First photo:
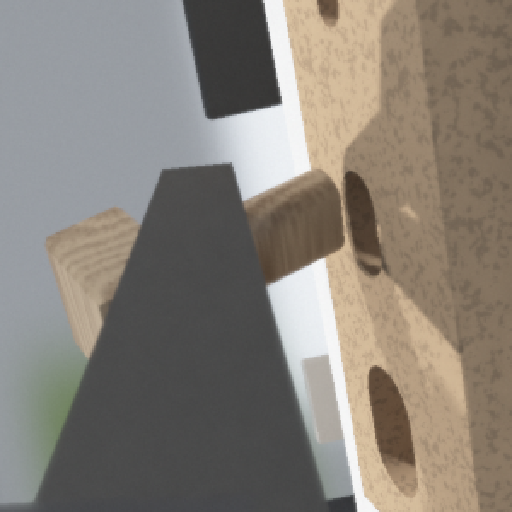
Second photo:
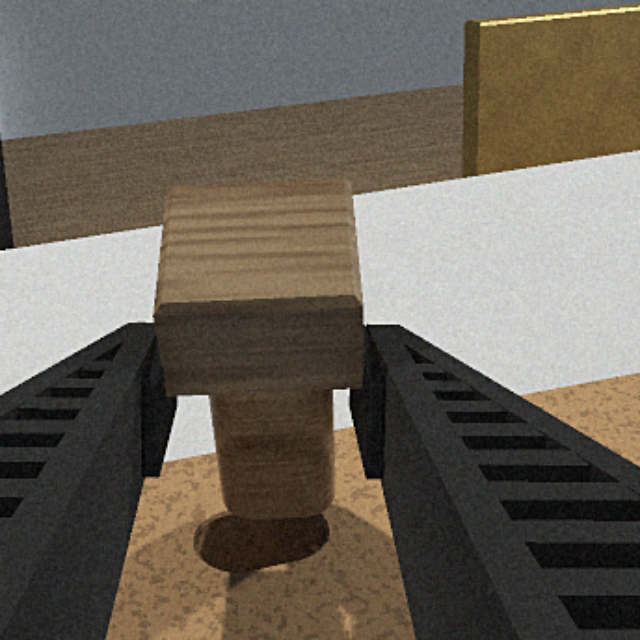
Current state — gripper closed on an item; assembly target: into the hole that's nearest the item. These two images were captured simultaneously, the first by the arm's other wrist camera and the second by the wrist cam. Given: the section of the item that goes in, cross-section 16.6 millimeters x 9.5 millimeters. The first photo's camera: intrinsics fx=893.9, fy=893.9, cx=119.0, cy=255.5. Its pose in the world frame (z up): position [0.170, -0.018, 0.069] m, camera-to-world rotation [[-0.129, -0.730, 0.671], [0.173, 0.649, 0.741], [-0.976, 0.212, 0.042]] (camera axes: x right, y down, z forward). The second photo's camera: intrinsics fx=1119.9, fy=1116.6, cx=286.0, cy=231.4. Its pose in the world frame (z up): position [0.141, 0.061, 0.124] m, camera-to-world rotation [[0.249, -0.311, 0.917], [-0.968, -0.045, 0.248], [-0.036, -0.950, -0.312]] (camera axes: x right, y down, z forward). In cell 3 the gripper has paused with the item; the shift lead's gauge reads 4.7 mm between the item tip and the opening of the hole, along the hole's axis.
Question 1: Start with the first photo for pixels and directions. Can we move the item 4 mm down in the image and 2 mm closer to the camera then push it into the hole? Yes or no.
No. Swing the item's tail end 9.9° up in the image and 8.0° farther from the camera, pivoting on its tip. Turn it 17.1° counterclockwise, as seen from its tail end. Then make that move, and guide it straight in.
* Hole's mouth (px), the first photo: (361, 225)
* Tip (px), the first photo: (326, 209)
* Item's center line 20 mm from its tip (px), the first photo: (231, 255)
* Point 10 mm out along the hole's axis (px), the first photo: (308, 239)
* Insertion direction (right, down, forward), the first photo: [0.96, -0.26, 0.13]
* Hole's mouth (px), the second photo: (261, 534)
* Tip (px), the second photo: (278, 490)
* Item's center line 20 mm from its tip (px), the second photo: (271, 398)
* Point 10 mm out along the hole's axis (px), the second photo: (262, 480)
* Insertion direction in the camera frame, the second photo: [-0.02, 0.89, 0.46]
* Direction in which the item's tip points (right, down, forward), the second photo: [0.05, 0.77, 0.64]
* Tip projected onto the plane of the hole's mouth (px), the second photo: (278, 515)
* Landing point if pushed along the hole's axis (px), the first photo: (350, 203)
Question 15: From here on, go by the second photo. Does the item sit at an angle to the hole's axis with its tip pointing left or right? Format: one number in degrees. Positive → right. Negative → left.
3.6
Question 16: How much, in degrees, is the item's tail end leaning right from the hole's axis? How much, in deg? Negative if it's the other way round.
-3.6
